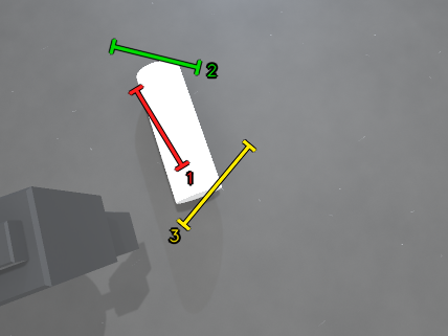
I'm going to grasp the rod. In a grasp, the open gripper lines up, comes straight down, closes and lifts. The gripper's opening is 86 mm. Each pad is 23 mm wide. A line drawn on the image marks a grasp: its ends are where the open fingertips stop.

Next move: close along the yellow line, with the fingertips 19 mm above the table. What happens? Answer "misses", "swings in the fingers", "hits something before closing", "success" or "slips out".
slips out
